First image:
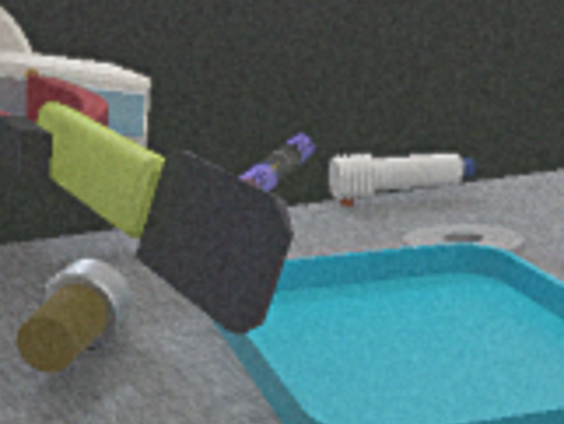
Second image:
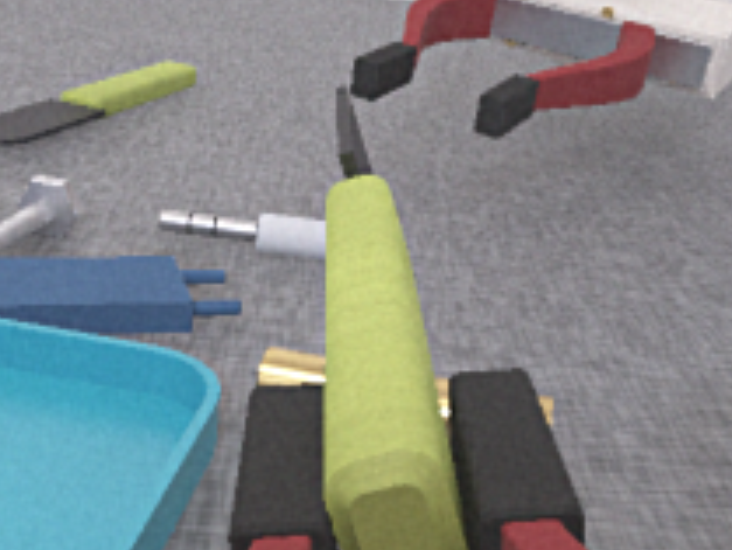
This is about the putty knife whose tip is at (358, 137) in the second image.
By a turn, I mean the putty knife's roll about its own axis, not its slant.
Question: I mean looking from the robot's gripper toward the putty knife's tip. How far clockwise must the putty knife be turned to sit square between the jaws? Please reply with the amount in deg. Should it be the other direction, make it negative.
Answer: 12
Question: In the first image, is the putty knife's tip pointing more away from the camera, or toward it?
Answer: toward
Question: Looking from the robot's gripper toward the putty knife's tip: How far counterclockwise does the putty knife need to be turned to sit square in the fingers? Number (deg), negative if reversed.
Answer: -12
